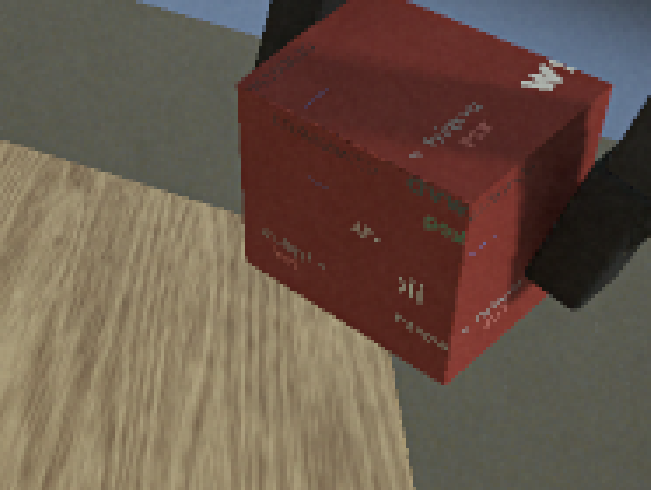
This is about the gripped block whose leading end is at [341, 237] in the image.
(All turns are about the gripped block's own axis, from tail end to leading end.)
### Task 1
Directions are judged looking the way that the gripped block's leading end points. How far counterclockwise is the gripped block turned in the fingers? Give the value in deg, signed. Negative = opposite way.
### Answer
-12.9
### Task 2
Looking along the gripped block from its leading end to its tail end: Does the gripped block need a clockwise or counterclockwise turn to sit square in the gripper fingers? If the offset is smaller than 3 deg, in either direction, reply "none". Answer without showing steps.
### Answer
clockwise
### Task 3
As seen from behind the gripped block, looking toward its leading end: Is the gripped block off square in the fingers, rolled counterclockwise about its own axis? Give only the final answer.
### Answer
no
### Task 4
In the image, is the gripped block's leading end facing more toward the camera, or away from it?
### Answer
toward
